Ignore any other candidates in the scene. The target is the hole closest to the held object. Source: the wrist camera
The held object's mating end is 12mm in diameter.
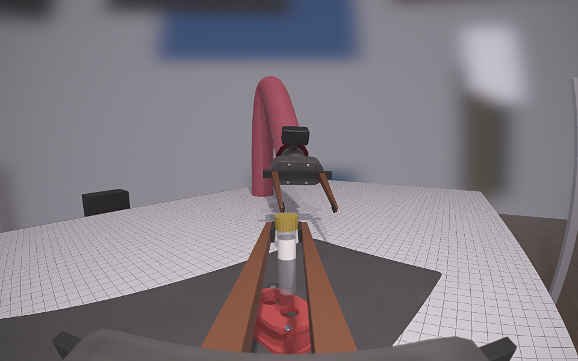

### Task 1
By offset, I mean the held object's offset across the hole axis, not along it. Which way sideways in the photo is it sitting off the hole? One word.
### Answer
left
